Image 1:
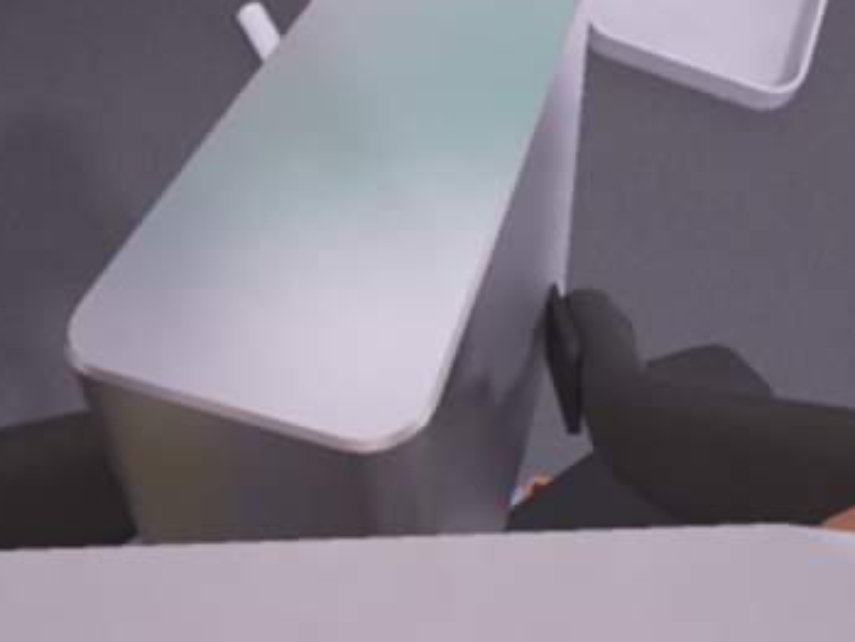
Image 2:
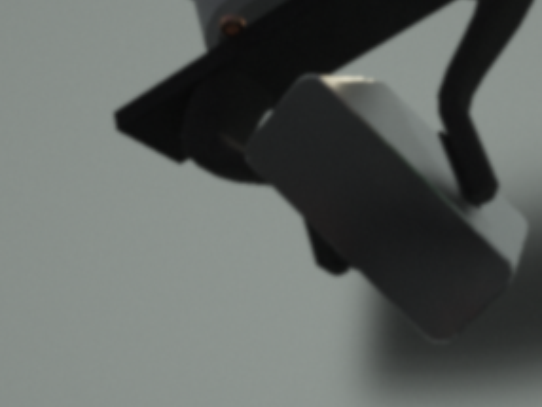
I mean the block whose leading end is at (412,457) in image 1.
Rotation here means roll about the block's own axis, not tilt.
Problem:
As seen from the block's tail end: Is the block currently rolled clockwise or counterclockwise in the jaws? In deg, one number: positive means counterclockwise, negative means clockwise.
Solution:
-18.9
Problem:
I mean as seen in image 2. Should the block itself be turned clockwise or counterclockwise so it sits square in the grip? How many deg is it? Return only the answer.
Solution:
18.9° clockwise
